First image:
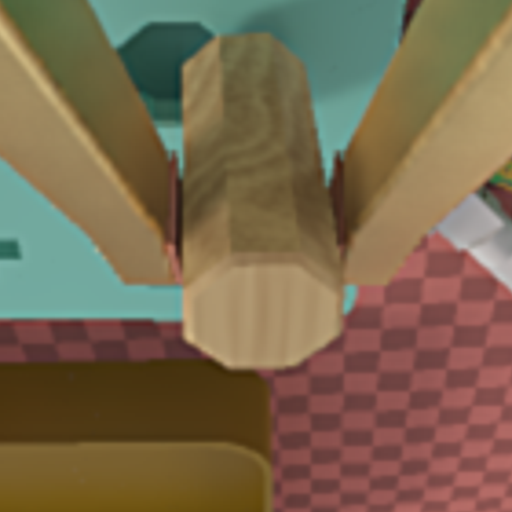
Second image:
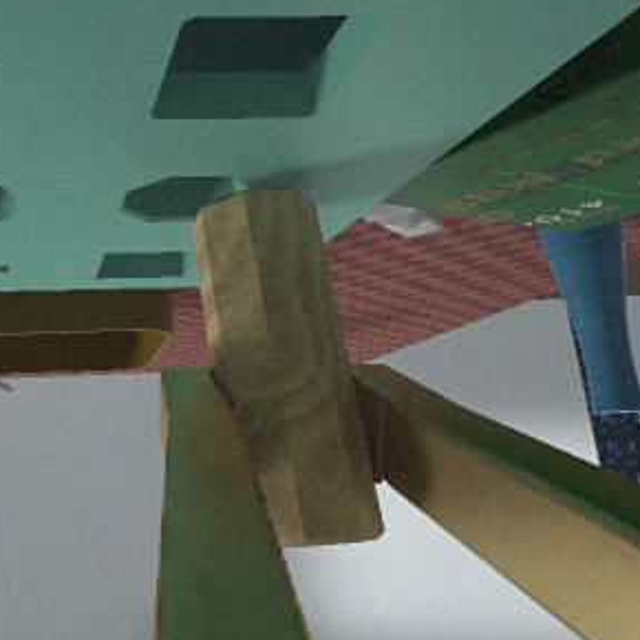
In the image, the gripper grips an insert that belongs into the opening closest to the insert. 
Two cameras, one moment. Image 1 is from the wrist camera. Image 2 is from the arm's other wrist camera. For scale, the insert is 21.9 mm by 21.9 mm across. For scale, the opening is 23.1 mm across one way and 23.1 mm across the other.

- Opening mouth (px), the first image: (175, 76)
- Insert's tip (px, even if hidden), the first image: (243, 82)
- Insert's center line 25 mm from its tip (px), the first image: (250, 161)
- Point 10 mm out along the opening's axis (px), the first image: (172, 109)
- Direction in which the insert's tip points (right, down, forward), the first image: [-0.05, -0.74, 0.67]
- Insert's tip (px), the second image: (250, 210)
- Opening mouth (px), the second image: (184, 201)
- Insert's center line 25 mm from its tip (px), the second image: (272, 333)
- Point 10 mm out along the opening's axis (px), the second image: (188, 249)
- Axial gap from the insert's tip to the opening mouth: 2.4 mm
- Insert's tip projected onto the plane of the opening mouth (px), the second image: (249, 199)
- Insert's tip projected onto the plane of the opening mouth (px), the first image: (243, 75)

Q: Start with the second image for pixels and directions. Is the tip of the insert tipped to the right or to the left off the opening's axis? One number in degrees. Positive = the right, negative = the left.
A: -3.7

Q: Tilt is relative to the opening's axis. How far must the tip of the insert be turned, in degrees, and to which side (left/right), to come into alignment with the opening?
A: 3.7 degrees, right

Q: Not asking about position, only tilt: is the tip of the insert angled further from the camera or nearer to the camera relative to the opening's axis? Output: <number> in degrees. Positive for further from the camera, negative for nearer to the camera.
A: 4.5

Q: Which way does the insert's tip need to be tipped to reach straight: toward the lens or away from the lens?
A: Toward the lens, by 4.5°.
